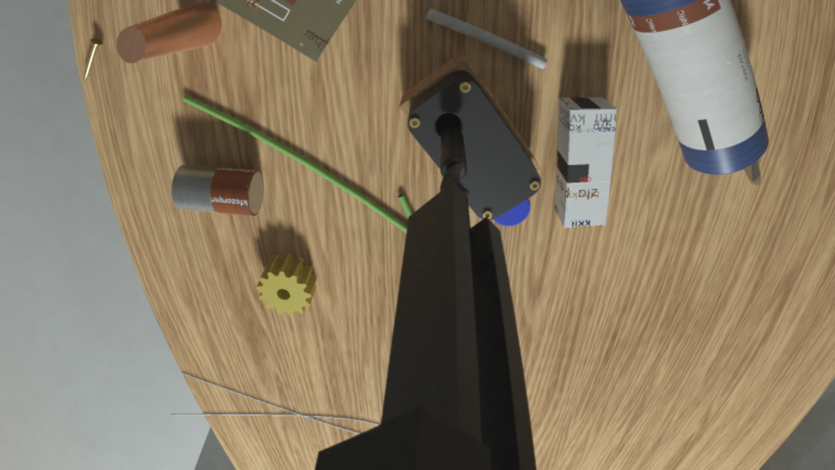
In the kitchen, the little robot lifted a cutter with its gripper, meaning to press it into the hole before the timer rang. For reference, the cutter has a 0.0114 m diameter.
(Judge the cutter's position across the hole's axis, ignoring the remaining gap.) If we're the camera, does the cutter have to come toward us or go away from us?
toward us
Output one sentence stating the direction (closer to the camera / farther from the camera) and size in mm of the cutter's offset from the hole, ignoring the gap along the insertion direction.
The cutter is 3.4 mm farther from the camera.
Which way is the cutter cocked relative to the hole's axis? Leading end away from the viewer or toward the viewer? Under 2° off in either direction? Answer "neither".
neither
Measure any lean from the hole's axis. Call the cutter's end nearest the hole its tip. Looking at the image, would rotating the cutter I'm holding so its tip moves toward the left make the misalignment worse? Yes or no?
No
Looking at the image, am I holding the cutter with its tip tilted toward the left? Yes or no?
No
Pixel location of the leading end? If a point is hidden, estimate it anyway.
(452, 137)
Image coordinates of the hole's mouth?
(448, 125)
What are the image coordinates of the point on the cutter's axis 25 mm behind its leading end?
(452, 154)
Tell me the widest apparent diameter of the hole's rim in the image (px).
26
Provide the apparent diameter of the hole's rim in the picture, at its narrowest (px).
24
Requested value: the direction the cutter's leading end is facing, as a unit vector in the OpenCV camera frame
[0.06, -0.52, 0.85]
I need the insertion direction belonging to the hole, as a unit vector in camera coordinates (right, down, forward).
[0.03, -0.52, 0.85]
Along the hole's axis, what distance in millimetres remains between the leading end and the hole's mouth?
9.2 mm
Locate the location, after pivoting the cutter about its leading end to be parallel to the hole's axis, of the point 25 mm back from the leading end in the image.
(454, 154)
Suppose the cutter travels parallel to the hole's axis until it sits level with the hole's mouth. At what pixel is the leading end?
(451, 131)
